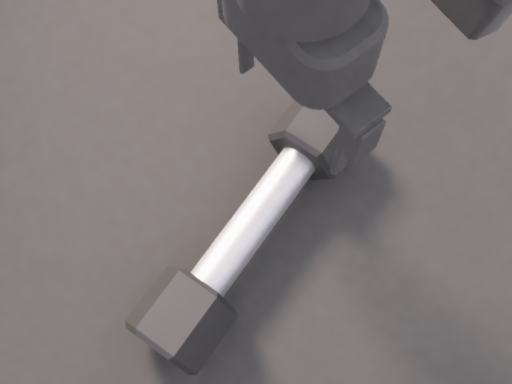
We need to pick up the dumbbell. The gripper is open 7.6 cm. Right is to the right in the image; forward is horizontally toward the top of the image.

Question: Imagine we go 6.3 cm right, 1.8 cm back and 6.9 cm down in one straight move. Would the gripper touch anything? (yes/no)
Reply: yes
